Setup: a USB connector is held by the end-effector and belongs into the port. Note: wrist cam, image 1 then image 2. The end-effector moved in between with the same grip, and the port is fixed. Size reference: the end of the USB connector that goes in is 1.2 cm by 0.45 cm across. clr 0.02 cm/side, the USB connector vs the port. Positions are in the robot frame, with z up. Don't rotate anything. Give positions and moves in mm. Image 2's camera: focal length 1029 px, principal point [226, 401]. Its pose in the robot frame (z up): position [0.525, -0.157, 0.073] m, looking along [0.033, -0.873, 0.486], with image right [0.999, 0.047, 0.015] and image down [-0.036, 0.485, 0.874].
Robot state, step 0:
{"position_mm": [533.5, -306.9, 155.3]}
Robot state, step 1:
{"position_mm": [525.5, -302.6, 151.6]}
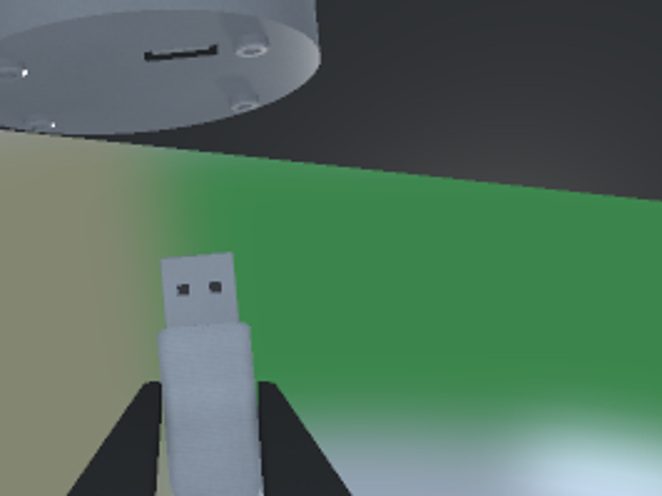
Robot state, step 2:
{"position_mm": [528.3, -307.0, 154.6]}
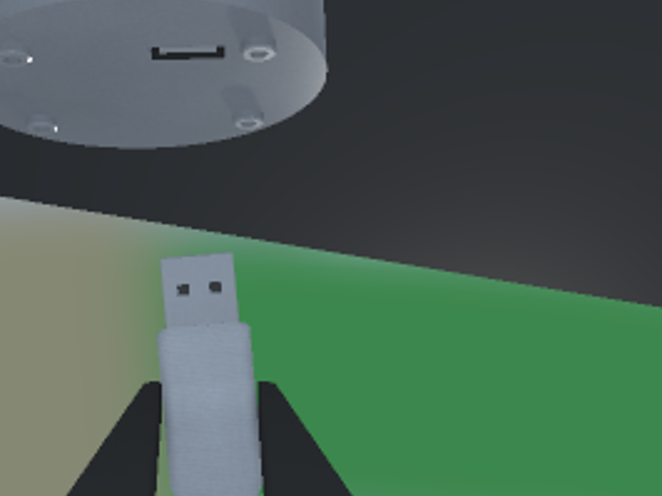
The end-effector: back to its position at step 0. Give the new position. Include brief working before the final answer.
Now at [528.3, -307.0, 154.6]
Move by [5.2, 0.1, 0.7]
x: 528.3 + 5.2 = 533.5
y: -307.0 + 0.1 = -306.9
z: 154.6 + 0.7 = 155.3
Final answer: [533.5, -306.9, 155.3]
